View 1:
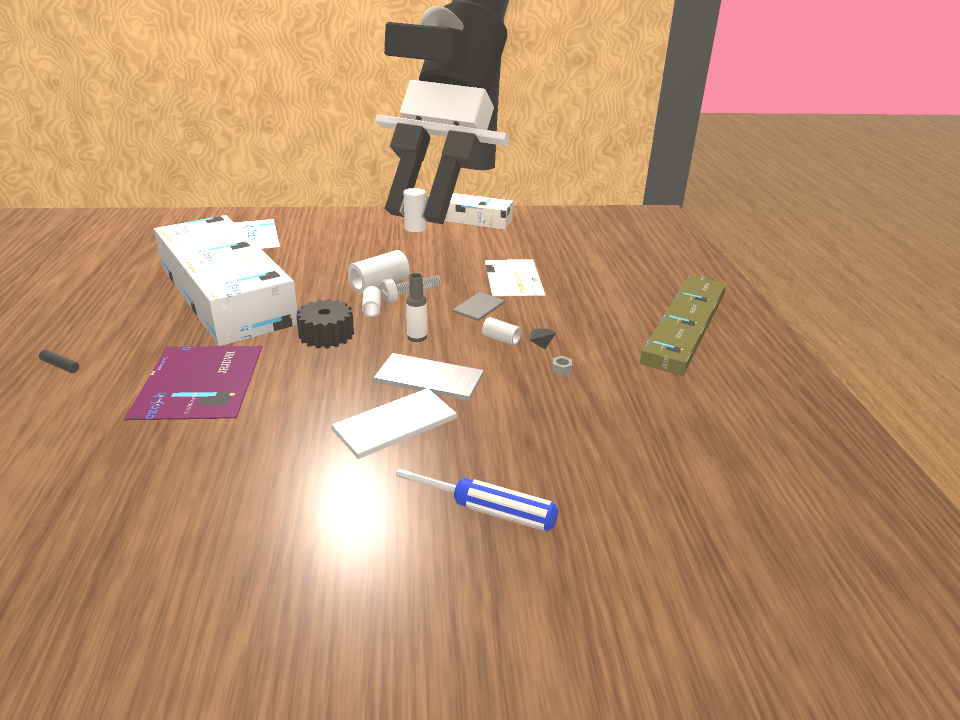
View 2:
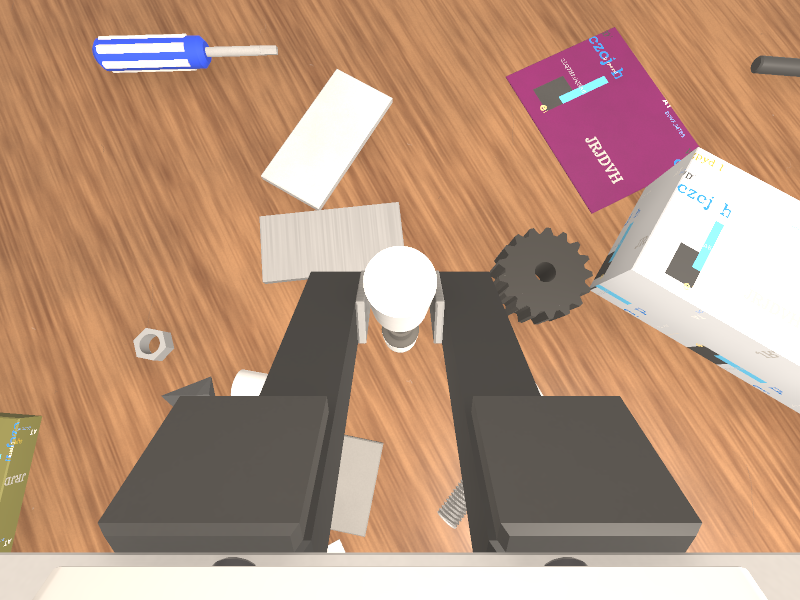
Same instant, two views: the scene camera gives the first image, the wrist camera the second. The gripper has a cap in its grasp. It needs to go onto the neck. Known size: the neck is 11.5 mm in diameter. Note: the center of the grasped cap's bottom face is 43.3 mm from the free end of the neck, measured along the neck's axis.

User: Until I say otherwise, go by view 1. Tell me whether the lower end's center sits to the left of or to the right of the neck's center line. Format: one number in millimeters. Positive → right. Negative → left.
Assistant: 0.3
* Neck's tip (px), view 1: [415, 275]
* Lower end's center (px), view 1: [415, 228]
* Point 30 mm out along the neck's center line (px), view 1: [415, 243]
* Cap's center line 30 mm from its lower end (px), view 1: [414, 193]
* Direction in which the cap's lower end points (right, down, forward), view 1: [-0.03, 0.85, 0.53]
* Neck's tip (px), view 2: [400, 322]
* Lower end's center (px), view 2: [399, 304]
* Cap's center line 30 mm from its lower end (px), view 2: [400, 282]
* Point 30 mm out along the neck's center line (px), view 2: [400, 310]
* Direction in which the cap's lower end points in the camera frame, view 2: [0.00, 0.18, 0.98]
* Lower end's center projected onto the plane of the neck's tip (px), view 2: [399, 322]
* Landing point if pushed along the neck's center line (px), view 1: [416, 275]
